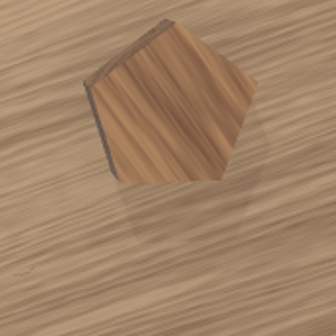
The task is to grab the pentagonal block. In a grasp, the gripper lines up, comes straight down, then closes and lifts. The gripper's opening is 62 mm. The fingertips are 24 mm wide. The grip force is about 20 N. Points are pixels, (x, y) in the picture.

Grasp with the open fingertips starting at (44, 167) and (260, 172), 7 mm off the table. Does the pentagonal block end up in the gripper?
Yes.
